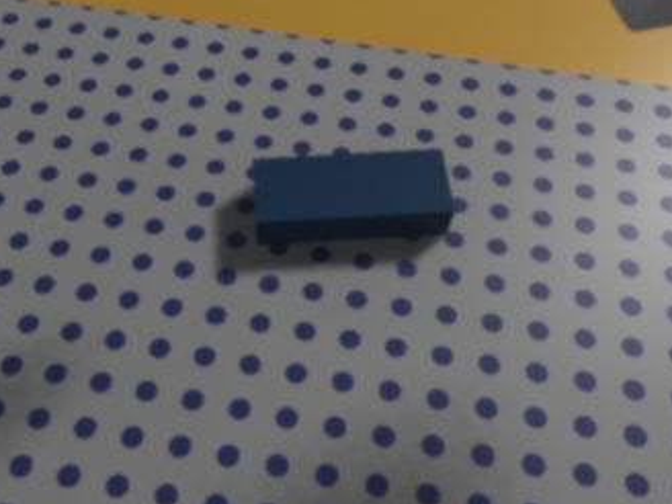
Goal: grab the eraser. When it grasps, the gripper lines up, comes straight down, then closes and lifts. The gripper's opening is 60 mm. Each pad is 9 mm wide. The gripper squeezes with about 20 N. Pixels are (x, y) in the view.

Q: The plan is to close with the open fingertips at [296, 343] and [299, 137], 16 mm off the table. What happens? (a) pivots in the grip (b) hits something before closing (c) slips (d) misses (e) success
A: d
